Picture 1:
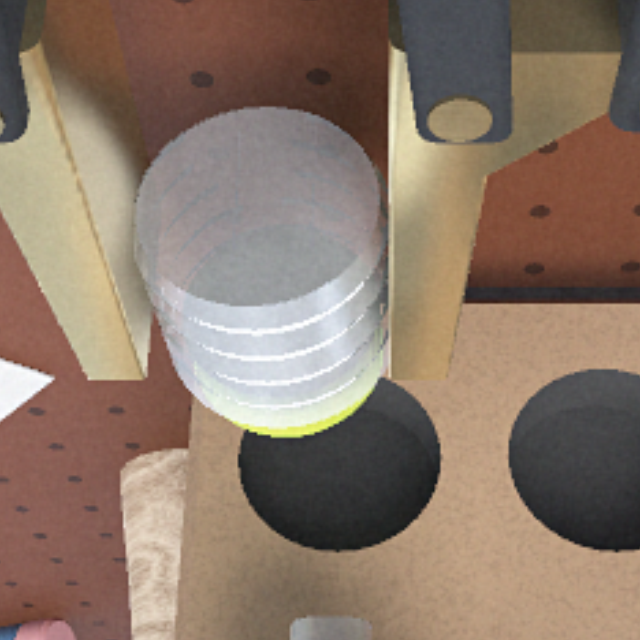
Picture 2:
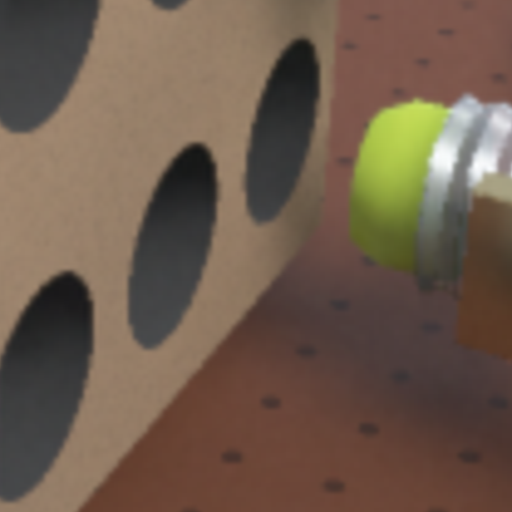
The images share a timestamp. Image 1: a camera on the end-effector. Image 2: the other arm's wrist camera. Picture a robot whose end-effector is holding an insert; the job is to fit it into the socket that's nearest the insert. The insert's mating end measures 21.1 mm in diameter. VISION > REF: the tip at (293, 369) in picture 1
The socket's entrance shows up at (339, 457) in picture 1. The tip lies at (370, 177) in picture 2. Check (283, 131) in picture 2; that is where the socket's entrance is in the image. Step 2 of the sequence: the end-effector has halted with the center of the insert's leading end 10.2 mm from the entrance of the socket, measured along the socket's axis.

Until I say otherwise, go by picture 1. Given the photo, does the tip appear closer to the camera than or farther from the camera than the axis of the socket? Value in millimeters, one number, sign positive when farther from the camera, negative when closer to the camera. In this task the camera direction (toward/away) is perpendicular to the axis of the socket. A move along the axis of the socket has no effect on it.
6.7
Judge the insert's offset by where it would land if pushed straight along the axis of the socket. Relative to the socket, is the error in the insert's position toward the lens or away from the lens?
Away from the lens
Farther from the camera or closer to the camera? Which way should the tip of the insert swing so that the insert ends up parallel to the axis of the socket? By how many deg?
Farther, 1°
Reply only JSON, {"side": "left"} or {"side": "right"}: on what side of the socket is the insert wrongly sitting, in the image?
{"side": "left"}
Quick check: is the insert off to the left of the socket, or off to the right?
It's off to the left.
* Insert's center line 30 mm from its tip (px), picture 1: (259, 213)
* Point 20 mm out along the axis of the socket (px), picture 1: (333, 374)
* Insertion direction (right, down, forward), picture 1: [0.00, 0.47, 0.88]
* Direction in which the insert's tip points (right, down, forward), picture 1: [0.04, 0.47, 0.88]
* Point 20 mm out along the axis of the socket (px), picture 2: (435, 168)
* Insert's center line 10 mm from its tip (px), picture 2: (447, 194)
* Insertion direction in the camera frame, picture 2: [-0.90, -0.21, 0.38]
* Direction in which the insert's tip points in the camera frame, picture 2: [-0.92, -0.20, 0.34]
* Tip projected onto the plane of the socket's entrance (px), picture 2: (295, 158)
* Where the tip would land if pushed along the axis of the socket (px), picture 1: (299, 411)
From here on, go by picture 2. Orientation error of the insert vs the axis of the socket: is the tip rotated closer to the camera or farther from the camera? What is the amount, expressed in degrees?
Closer, 2°
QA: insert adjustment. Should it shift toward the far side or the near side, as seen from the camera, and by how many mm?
Near side, 7.4 mm
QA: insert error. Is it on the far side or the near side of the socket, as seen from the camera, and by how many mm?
Far side, 7.4 mm
